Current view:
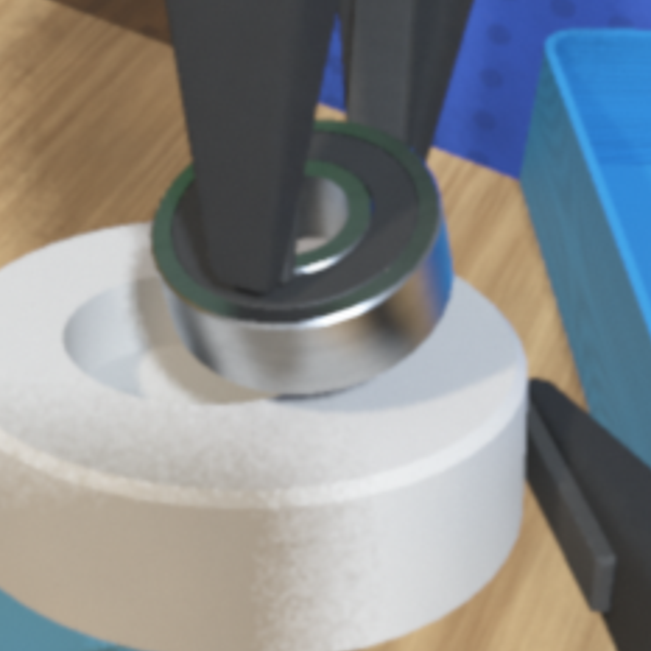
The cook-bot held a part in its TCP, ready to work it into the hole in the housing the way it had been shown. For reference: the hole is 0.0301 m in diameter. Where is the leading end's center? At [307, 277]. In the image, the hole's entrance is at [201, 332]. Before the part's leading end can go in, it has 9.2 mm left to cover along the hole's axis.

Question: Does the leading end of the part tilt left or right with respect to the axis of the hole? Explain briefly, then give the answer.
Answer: Leading end at [307, 277]
10 mm back along its center line: [290, 205]
If it were straight, that would be at [308, 185]
The difference has a component of 18.7 px left
At about 10.06 px/mm, that's 18.7 / 10.06 = 1.9 mm
Its back end leans asin(1.9 / 10) = 11° that way, so its leading end points right
=> Right
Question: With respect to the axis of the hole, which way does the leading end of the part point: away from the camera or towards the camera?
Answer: Away
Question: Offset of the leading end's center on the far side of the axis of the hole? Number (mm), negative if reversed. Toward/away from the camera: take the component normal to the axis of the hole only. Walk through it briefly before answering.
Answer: Leading end at [307, 277], hole at [201, 332]
Gap along the axis ≈ 9.2 mm
Pushed straight in, it lands at [307, 361]
Its miss has a component of 24.9 px towards the camera
Scale that way ≈ 4.54 px/mm
Offset = 24.9 / 4.54 = 5.5 mm
=> -5.5
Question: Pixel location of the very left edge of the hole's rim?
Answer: [63, 329]
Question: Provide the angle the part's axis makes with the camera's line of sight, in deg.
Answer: 45
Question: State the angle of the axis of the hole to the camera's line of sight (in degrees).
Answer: 63
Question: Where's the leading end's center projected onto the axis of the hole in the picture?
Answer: [200, 253]
